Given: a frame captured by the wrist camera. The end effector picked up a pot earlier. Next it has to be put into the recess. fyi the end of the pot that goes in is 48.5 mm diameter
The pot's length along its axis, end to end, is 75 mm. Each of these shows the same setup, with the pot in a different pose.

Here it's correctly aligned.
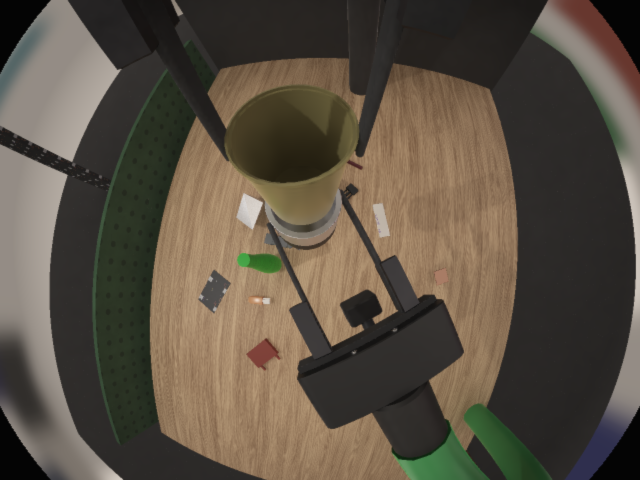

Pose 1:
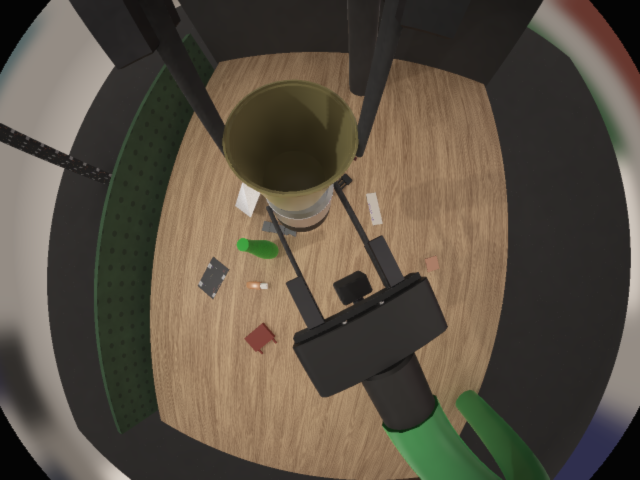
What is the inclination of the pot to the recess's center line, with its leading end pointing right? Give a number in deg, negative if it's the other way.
-2
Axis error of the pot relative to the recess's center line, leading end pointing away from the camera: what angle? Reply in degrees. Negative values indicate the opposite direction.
9
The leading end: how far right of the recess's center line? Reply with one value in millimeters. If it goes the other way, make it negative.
-3
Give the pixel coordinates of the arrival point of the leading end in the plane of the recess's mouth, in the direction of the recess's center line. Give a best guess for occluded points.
x=296, y=193

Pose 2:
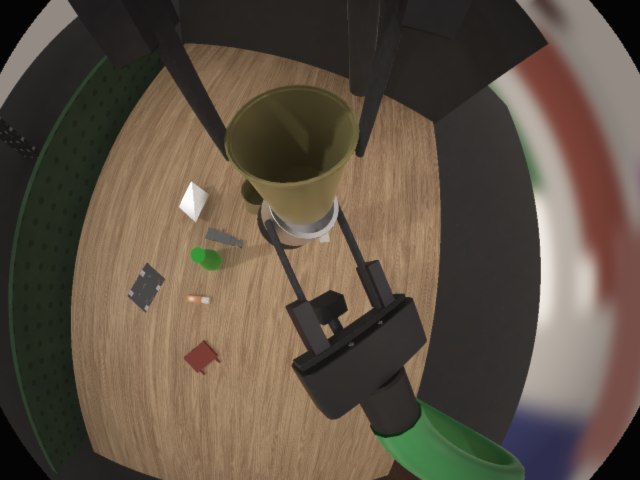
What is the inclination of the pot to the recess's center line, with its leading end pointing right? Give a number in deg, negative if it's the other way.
25
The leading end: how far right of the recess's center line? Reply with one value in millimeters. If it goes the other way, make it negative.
-10
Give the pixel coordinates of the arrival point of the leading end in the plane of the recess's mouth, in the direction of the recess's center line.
x=294, y=201

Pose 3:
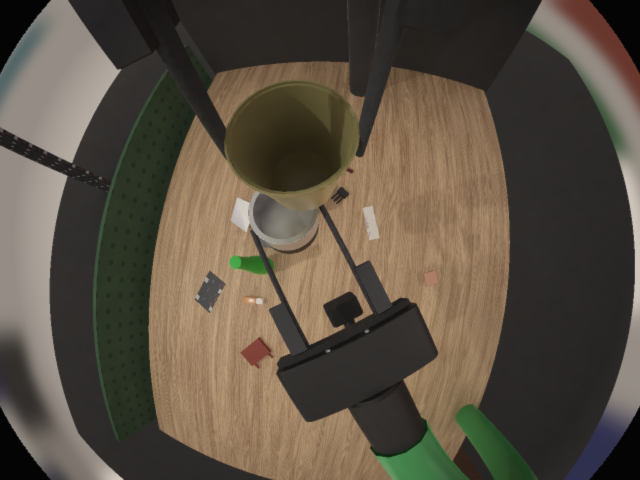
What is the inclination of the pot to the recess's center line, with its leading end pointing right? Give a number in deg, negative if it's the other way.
3
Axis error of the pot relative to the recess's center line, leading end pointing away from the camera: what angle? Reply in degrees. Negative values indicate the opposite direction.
10
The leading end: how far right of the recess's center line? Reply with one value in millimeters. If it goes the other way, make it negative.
22
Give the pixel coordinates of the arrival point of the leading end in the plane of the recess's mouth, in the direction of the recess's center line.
x=304, y=194

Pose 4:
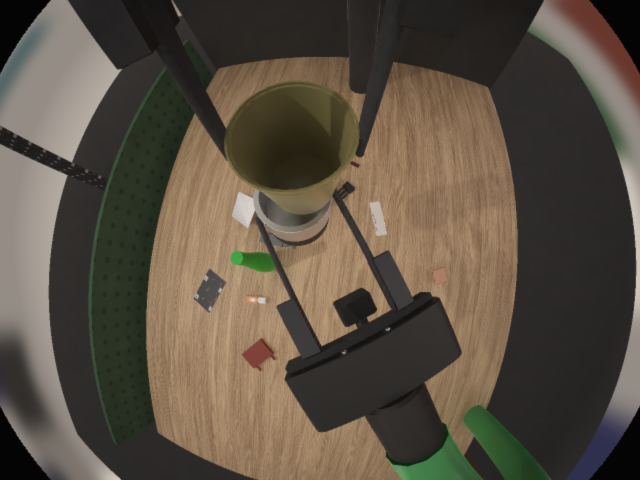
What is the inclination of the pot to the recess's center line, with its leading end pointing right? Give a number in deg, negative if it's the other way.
2
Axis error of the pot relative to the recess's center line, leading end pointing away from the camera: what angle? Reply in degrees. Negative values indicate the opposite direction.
8
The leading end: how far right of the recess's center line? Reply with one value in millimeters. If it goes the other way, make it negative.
9
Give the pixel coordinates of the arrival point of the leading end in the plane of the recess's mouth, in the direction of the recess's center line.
x=302, y=187

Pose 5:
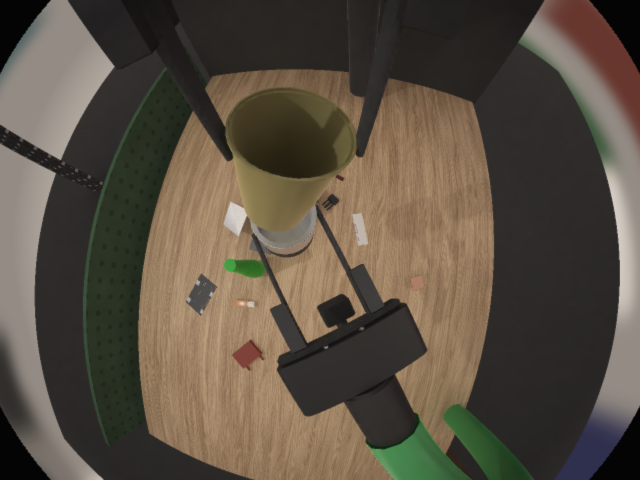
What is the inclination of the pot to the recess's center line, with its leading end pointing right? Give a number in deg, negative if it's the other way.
-12
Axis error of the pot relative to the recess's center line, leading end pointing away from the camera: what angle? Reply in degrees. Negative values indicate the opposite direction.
-1
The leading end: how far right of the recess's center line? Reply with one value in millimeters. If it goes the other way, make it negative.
-2
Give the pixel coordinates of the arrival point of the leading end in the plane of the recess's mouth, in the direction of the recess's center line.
x=281, y=218

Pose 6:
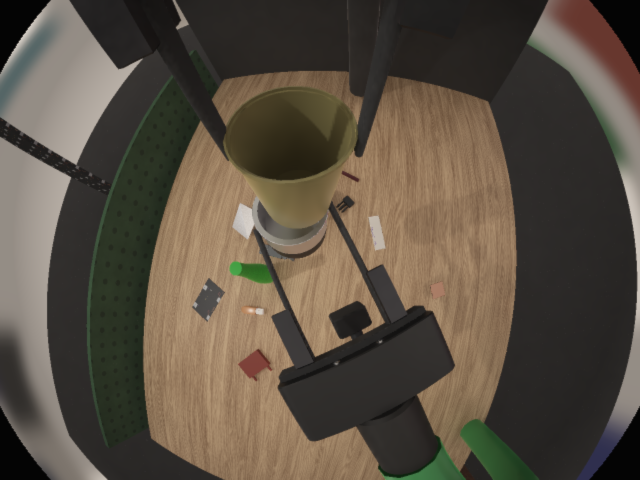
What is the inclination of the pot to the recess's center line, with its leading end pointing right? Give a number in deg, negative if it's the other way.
-2
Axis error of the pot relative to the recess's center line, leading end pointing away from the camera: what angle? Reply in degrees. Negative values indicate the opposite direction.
1
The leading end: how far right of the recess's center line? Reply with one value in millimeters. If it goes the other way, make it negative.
8
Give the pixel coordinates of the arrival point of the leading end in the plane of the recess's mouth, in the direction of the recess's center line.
x=299, y=205

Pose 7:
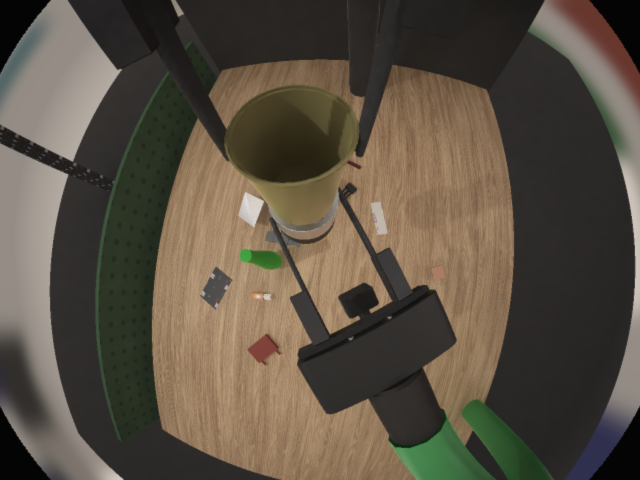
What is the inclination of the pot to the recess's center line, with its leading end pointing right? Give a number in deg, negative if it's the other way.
0
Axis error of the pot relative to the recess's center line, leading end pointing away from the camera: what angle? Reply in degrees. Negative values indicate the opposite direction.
0
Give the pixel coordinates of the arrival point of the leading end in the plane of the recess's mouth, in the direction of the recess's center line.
x=303, y=205
